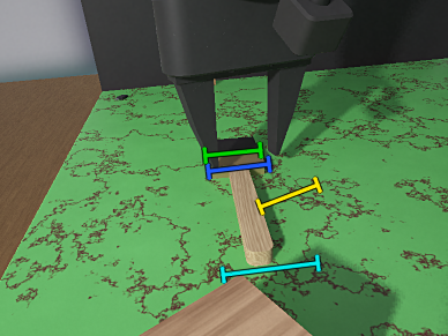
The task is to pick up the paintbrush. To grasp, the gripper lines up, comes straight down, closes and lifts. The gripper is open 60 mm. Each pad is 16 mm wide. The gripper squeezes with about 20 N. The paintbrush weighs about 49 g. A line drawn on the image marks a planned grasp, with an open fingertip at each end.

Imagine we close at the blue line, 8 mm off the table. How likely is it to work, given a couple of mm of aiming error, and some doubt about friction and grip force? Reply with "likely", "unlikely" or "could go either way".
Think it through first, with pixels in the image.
Open fingertips: (208, 171) and (269, 164)
Way in: clear.
The fingers overlap it by 5 mm from their tips.
Width at the pads: 52 mm
Once gripped, the pads press on it head-on.
Weight: about 49 g
Center of mass: (238, 172), 7 mm horizontally from the middle of where it's gripped
The pads can hold that.
Answer: likely
